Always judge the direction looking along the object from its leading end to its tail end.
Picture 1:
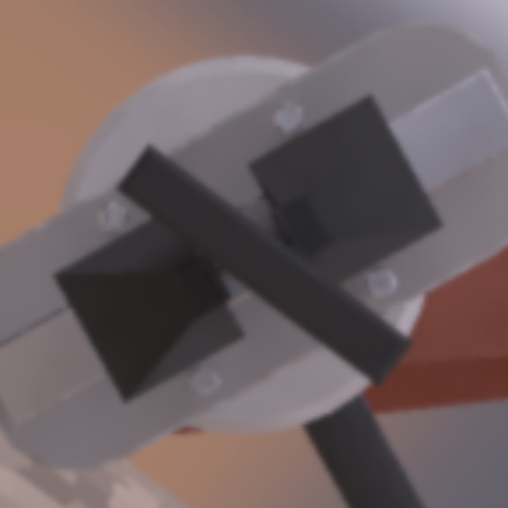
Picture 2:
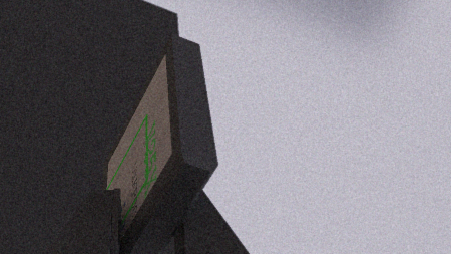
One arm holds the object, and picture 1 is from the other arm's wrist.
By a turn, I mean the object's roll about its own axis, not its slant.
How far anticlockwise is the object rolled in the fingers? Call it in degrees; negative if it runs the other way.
+24
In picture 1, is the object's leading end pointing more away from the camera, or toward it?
Toward
